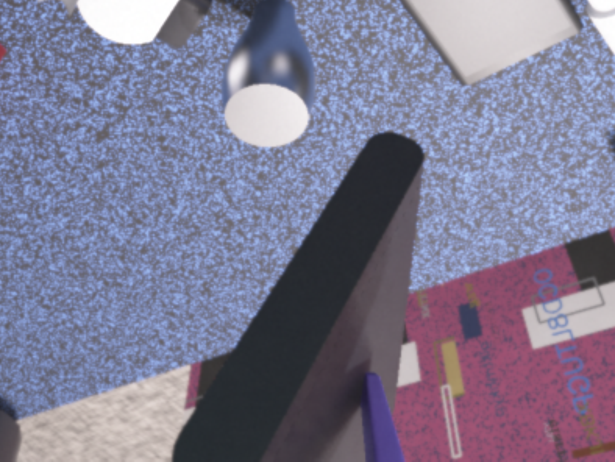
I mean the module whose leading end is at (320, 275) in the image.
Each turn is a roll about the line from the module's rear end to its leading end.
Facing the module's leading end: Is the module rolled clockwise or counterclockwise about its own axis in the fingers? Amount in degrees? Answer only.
Clockwise, 31.4 degrees
